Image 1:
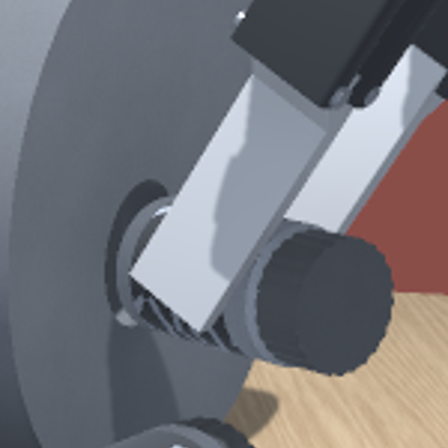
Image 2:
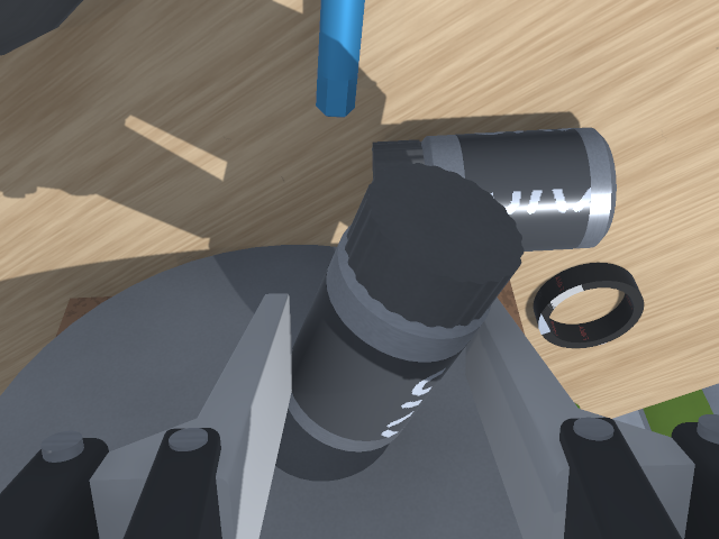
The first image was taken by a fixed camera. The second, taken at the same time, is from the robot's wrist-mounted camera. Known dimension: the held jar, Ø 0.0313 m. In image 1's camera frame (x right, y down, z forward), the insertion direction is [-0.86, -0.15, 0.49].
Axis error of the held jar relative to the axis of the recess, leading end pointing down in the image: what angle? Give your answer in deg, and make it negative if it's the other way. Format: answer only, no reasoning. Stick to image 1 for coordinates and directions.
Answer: -3
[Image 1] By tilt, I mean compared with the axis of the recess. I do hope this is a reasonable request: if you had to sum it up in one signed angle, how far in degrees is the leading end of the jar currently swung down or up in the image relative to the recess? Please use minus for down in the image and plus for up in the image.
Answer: +3°
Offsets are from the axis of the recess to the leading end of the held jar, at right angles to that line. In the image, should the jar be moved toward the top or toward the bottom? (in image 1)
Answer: Top
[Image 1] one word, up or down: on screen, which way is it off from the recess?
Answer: down
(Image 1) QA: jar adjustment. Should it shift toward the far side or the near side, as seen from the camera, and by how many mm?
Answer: Far side, 5 mm
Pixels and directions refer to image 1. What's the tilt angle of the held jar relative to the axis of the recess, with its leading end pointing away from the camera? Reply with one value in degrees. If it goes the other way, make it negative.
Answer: 20
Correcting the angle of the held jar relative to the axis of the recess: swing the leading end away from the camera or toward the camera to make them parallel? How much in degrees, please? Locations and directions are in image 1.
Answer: Toward, 20°
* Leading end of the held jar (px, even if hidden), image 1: (162,262)
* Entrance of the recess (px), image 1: (141,253)
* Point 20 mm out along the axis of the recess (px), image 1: (218,266)
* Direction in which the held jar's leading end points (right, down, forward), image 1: [-0.63, -0.17, 0.76]
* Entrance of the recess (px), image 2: (325,414)
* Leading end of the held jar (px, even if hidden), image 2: (344,394)
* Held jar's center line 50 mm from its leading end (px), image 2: (429,249)
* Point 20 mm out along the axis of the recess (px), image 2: (320,366)
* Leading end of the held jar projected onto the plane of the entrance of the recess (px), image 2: (346,413)
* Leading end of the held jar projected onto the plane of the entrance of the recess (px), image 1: (131,256)
